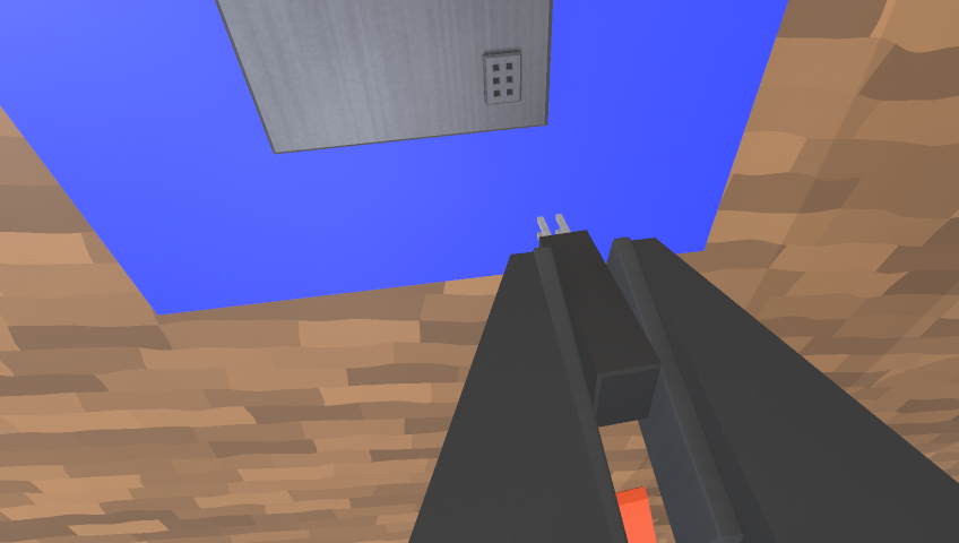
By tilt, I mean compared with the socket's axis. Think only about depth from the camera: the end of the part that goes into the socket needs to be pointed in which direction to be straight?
Toward the camera

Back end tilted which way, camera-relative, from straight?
Toward the camera.

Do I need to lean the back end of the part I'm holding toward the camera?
No.

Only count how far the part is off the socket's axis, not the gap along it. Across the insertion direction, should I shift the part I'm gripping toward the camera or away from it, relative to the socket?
I should shift it toward the camera.

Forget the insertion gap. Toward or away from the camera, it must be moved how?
Toward the camera

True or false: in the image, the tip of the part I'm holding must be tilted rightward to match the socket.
True
